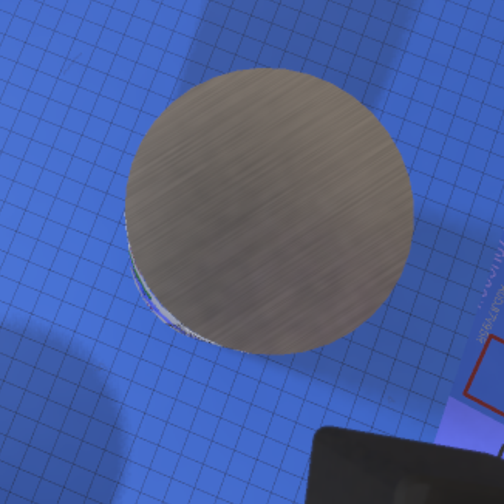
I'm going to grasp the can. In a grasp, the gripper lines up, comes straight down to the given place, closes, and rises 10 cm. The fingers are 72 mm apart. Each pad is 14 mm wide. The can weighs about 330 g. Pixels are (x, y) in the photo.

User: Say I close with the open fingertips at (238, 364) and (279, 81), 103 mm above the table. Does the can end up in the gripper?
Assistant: Yes
